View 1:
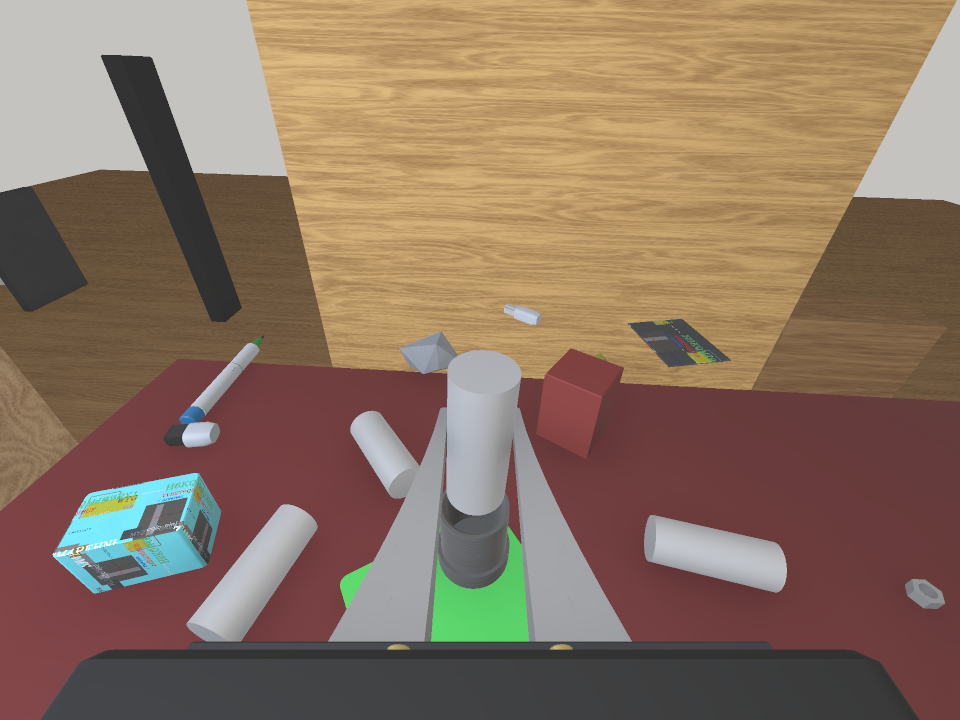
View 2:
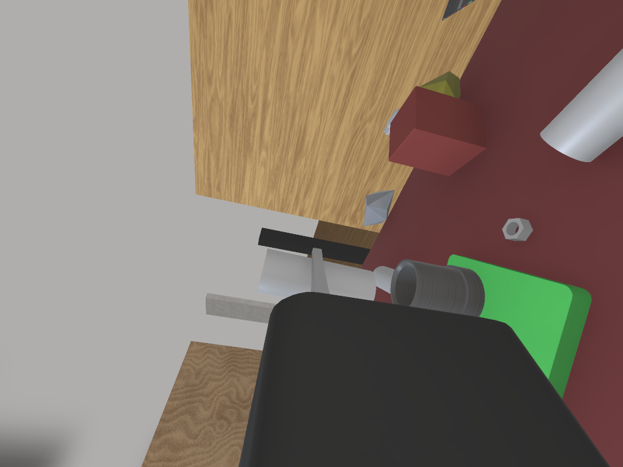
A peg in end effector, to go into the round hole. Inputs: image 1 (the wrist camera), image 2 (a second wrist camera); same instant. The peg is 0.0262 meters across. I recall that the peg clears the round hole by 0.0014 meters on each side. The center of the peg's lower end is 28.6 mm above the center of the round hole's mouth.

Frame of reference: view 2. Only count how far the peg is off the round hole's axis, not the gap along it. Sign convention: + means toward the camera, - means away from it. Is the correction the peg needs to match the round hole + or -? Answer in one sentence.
The correction is -.
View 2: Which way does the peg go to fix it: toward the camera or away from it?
Away from the camera, 8.9 mm.
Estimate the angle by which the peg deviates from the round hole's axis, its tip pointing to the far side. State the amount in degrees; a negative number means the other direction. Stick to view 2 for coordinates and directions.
1.1
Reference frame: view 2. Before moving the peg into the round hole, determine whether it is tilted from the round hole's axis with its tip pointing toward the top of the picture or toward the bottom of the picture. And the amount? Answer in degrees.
down, 1.5 deg
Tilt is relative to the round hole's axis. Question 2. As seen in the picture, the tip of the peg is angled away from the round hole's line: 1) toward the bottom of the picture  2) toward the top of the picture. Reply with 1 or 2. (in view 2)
1
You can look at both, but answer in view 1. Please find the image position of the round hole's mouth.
[474, 505]
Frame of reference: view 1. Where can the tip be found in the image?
[475, 489]
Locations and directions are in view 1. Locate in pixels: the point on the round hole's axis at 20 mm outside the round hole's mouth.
[474, 480]
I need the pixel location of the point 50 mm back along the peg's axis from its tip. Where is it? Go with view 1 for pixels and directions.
[481, 406]
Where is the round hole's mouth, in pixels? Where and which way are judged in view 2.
[402, 285]
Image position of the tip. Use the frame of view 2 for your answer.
[366, 291]
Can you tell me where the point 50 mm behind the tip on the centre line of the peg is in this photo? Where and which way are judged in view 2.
[289, 275]
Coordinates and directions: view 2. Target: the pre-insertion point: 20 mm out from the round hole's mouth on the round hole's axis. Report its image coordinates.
[375, 280]
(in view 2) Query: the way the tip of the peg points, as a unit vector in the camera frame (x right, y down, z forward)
[0.96, 0.22, 0.15]
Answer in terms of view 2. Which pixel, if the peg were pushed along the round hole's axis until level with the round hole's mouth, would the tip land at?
[408, 298]
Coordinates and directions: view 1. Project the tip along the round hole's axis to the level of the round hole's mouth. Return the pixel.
[474, 526]
